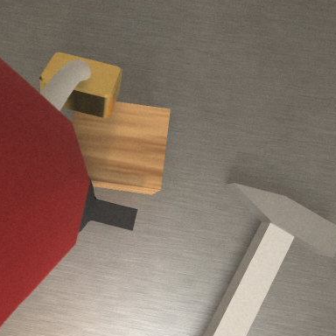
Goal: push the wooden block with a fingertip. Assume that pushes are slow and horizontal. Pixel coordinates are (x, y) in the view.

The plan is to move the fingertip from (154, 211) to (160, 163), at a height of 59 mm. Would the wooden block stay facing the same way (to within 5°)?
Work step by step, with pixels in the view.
In the view, it goes mostly up.
The center of mass is at (118, 150).
The push's line passes right of the center of mass.
Pushing up, right of the center of mass, turns it counterclockwise.
Answer: No
